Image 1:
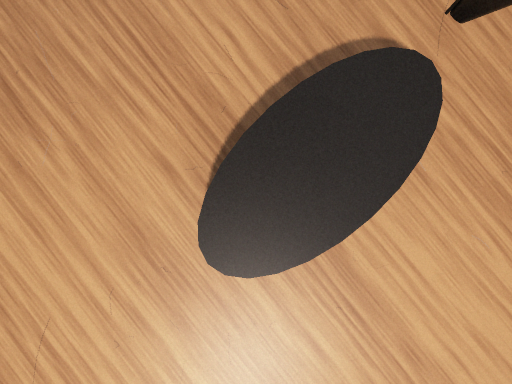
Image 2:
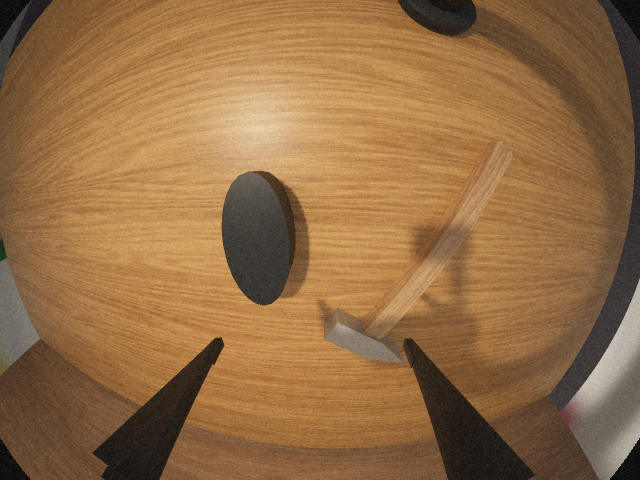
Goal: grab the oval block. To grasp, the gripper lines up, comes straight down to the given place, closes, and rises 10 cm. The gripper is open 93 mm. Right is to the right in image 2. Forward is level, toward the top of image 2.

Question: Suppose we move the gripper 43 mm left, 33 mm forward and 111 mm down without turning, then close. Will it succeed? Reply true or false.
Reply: true

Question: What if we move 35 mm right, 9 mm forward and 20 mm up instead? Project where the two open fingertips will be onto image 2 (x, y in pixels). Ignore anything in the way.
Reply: (278, 365) and (484, 346)

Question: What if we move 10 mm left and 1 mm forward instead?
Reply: (207, 337) and (385, 342)
